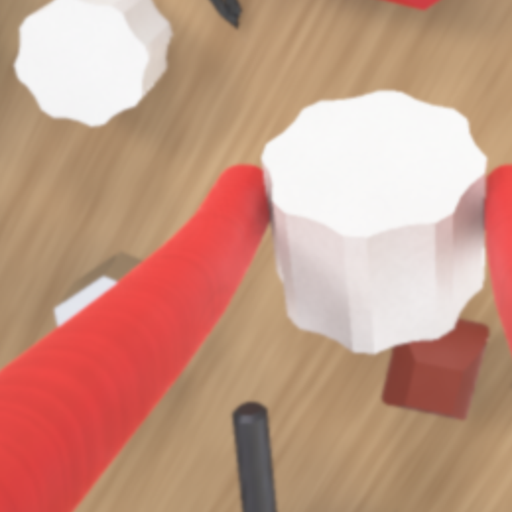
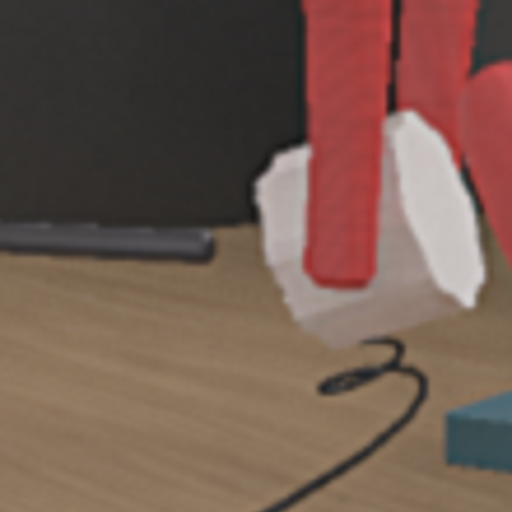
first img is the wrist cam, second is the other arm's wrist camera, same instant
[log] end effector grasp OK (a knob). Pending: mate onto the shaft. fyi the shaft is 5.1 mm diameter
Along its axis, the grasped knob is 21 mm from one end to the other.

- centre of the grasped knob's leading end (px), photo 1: [380, 274]
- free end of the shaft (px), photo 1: [249, 408]
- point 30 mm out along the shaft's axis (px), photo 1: [230, 217]
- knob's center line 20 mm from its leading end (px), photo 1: [374, 161]
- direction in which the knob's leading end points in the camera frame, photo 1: [0.00, 0.80, 0.60]
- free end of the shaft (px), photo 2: [211, 248]
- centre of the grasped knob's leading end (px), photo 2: [306, 253]
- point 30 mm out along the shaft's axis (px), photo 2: [401, 255]
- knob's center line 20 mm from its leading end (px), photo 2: [436, 210]
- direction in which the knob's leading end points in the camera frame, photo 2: [-0.86, 0.35, 0.38]
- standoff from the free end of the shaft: 22.3 mm
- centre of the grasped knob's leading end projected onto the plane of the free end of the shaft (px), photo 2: [158, 246]
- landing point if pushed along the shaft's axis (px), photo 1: [388, 416]
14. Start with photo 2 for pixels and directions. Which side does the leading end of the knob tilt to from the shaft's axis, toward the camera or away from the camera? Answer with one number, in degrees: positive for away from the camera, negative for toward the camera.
5
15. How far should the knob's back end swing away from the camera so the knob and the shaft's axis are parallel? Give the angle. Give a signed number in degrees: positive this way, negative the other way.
5
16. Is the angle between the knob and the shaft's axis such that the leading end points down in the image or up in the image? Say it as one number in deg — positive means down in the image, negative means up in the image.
19
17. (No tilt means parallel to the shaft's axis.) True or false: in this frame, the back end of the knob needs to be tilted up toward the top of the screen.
False
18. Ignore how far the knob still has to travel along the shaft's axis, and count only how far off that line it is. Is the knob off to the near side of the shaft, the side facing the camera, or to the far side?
near
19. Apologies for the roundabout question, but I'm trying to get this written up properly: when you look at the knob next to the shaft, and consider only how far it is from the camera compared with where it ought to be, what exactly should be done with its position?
Move it farther from the camera
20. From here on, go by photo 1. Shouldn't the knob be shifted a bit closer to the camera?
No
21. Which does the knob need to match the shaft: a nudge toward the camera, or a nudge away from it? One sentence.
It needs a nudge away from the camera.
